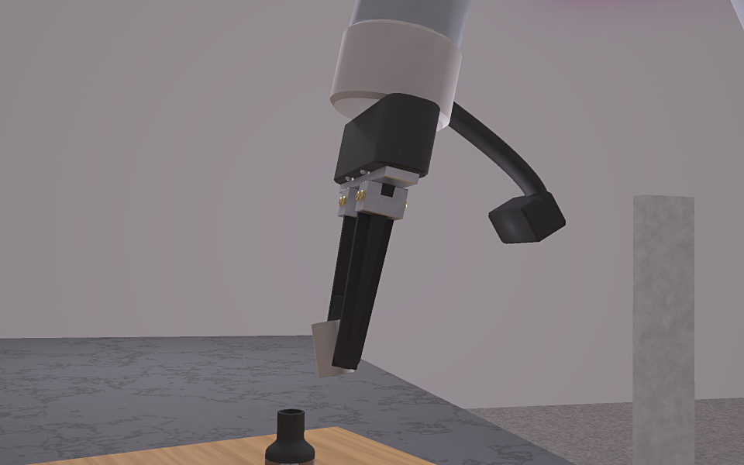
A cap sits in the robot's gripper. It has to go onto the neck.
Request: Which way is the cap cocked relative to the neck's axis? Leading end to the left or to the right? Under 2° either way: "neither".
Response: Right

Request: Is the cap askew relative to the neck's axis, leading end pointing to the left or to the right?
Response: Right

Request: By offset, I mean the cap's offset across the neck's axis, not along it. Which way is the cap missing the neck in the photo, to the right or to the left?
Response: It's missing it to the right.

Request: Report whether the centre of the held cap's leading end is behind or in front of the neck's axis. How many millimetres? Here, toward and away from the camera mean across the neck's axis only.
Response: Can't tell exactly from this view: probably between 3 mm in front and 9 mm behind. I'd look again from closer, or from another side.

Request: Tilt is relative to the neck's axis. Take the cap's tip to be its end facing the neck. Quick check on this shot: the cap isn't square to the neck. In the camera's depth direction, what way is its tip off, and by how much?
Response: Toward the camera, 9°

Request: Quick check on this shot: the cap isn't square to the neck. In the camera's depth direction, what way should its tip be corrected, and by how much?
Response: Away from the camera, 9°

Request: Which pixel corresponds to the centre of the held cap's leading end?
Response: (336, 375)

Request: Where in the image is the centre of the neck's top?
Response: (291, 411)

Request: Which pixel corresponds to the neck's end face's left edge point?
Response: (277, 411)

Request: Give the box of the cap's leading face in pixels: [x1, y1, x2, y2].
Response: [318, 372, 353, 378]

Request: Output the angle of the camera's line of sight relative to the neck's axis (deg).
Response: 79°

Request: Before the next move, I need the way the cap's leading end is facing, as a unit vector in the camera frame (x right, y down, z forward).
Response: [0.15, 0.97, -0.18]

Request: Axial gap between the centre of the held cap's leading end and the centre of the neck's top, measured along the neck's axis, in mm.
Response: 19 mm

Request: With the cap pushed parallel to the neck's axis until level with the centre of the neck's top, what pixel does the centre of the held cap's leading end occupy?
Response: (335, 409)

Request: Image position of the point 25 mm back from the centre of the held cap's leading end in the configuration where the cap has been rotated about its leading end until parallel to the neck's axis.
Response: (337, 330)
